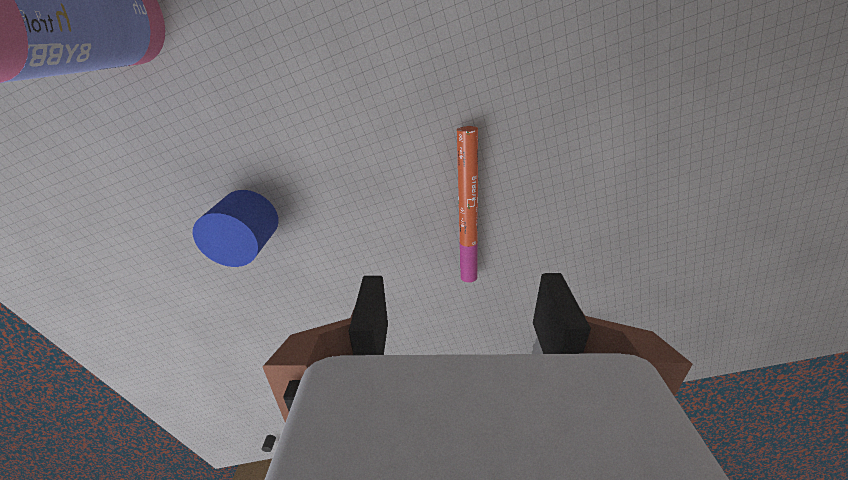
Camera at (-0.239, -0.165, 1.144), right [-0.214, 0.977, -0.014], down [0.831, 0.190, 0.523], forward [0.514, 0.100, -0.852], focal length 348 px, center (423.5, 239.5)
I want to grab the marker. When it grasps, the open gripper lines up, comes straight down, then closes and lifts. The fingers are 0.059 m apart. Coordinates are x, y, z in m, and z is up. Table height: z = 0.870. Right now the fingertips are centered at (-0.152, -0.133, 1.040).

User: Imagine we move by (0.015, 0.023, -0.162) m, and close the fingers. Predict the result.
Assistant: It's held firmly, and lifts cleanly.

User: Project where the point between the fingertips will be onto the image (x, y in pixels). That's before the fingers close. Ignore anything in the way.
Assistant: (468, 185)
